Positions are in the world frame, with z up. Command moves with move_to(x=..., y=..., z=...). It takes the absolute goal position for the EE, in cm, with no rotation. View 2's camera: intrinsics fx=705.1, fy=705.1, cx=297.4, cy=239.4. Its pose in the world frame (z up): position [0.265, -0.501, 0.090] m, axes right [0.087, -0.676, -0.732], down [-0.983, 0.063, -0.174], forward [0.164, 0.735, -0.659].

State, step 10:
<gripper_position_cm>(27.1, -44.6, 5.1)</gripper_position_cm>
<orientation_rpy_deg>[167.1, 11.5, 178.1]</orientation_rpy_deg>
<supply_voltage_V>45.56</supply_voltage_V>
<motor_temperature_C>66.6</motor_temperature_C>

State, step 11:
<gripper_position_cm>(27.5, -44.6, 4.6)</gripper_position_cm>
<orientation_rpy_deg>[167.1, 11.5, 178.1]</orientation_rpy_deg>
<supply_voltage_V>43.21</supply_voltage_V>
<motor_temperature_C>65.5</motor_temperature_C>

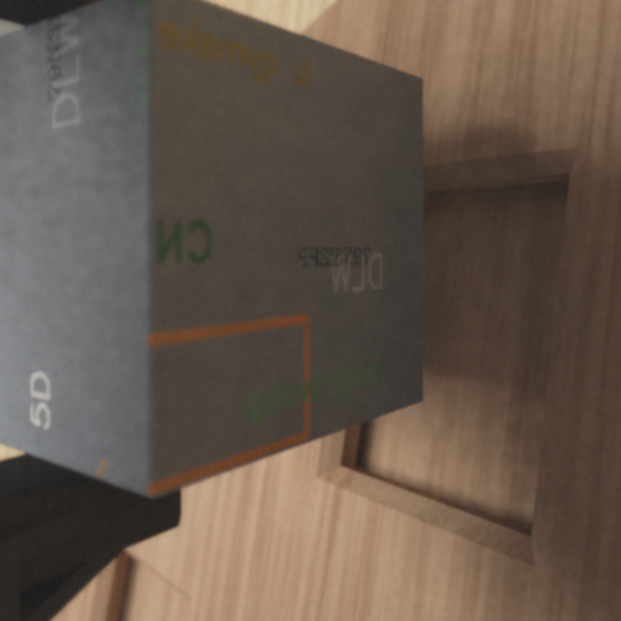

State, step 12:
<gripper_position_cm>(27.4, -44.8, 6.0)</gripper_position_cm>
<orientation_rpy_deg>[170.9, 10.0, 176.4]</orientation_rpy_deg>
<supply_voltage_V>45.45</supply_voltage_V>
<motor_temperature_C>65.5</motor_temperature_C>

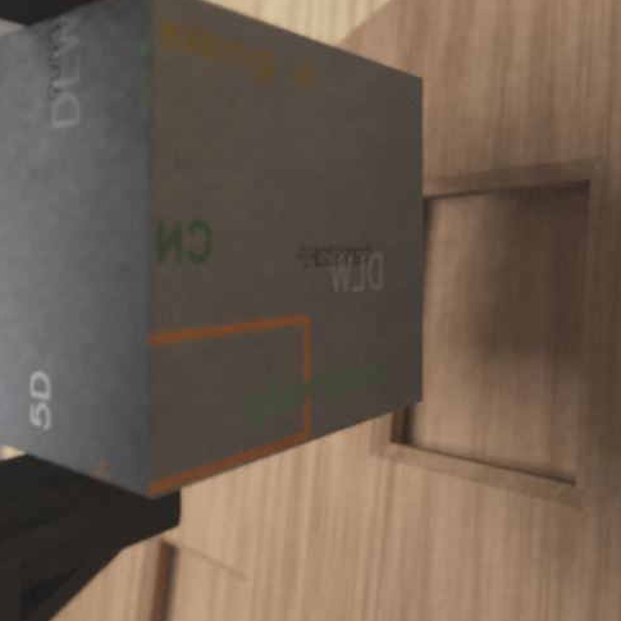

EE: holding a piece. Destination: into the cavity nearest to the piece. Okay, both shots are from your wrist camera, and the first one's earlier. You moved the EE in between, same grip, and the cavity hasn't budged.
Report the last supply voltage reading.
45.45 V
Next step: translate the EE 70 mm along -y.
move_to(x=27.4, y=-51.8, z=6.0)
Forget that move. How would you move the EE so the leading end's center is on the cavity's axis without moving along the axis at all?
move_to(x=26.7, y=-45.3, z=6.0)
